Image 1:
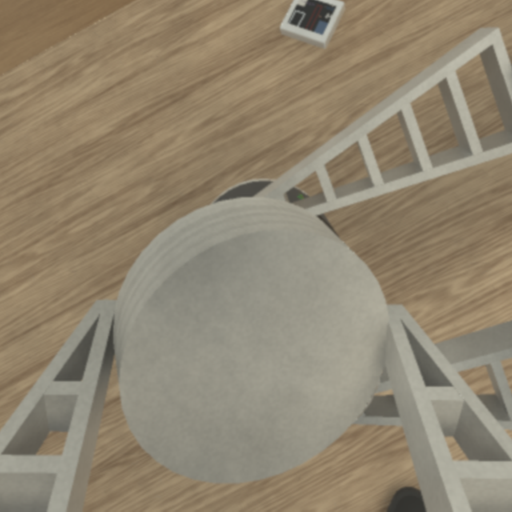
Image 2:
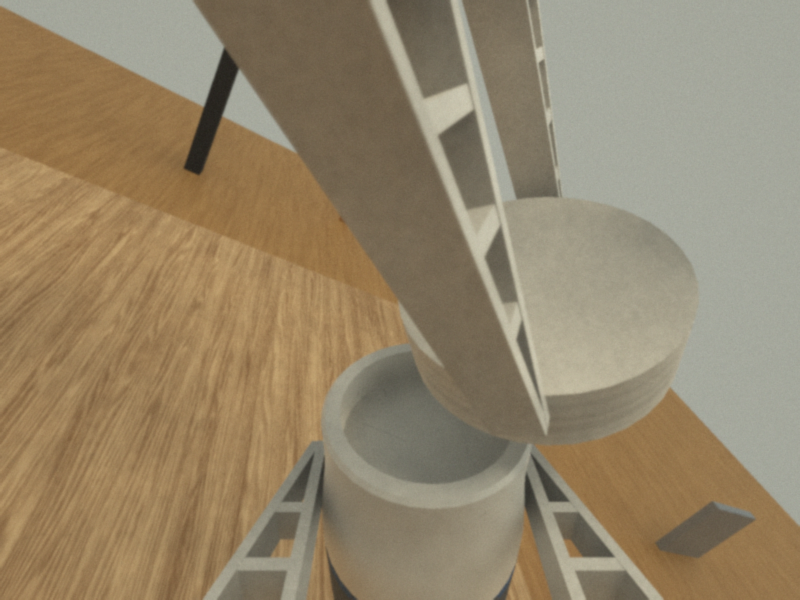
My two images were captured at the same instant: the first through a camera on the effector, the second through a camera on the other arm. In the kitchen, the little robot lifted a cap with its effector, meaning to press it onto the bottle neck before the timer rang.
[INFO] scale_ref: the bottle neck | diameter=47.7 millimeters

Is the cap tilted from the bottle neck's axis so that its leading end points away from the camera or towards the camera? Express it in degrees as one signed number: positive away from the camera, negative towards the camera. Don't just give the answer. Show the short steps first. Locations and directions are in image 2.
If it were straight, the cap would be seen about 55° from end-on
It's seen about 41° from end-on
Its tail end leans 55 - 41 = 14° towards the camera, so its leading end points away from the camera
=> +14

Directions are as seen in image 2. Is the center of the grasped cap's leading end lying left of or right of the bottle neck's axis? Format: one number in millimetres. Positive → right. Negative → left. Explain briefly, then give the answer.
Leading end at [534, 329], bottle neck at [426, 406]
Gap along the axis ≈ 18.0 mm
Pushed straight on, it lands at [521, 389]
Its miss has a component of 92.3 px right
Scale that way ≈ 4.4 px/mm
Offset = 92.3 / 4.4 = 21.0 mm
=> +21.0

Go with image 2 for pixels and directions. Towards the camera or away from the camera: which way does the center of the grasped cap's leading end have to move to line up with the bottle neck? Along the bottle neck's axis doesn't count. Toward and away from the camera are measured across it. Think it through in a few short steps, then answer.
Image 2: leading end at [534, 329], bottle neck at [426, 406]
Image 1: leading end at [239, 314], bottle neck at [288, 359]
Let g be the gap along the axis, d the offset away from image 2's camera, and s the offset to the right in image 2
s ≈ 20.9 mm
In image 2 it looks 17.7 mm out along the axis: 0.69 g + 0.72 d - 0.11 s = 17.7
In image 1 it looks -8.3 mm across the axis (right is positive): -0.99 d + 0.11 s = -8.3
Solving: g = 17.8 mm, d = 10.7 mm
=> Towards

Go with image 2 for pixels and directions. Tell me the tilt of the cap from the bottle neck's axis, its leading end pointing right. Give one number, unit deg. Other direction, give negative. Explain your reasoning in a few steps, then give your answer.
Leading end at [534, 329]
10 mm back along its center line: [533, 296]
If it were straight, that would be at [542, 289]
The difference has a component of 8.8 px left
At about 5.18 px/mm, that's 8.8 / 5.18 = 1.7 mm
Its tail end leans asin(1.7 / 10) = 10° that way, so its leading end points right
=> +10
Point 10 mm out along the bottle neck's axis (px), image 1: [293, 381]
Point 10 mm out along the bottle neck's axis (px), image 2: [428, 373]
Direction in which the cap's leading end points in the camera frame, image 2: [0.22, 0.71, 0.66]
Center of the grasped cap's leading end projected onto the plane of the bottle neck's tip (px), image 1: [236, 281]
